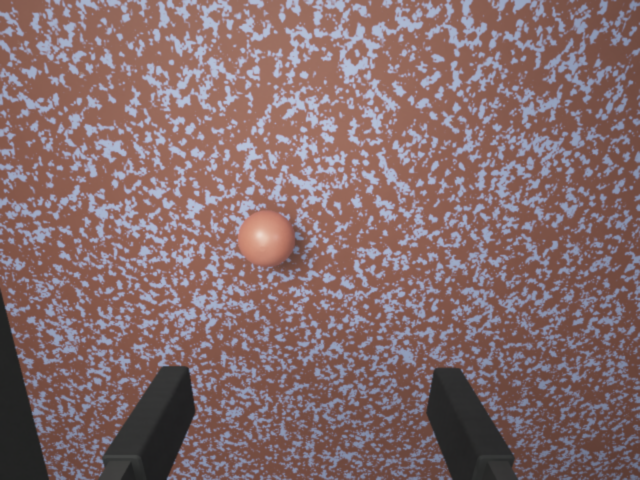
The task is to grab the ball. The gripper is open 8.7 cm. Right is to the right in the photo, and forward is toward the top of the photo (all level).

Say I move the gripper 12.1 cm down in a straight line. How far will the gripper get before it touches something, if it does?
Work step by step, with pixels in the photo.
Path of the gripper's tip: [312, 390] to [313, 260]
Height above the table: 14.7 cm to 2.6 cm
After 10.9 cm, a finger hits the ball at [249, 253].
Answer: About 10.9 cm
